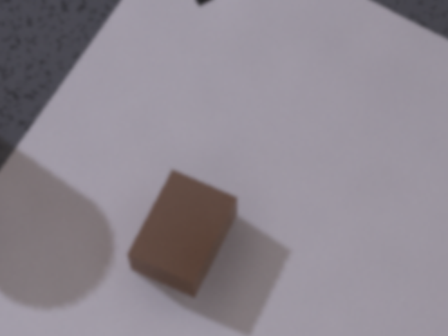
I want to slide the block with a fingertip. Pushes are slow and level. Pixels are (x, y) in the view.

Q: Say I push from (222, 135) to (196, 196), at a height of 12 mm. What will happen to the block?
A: It slides along with almost no turn.
